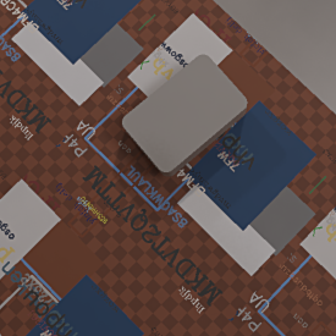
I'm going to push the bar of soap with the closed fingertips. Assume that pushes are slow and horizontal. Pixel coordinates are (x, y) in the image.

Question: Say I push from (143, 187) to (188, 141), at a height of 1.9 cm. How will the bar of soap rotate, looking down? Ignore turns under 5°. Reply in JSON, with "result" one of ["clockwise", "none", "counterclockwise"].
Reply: {"result": "counterclockwise"}
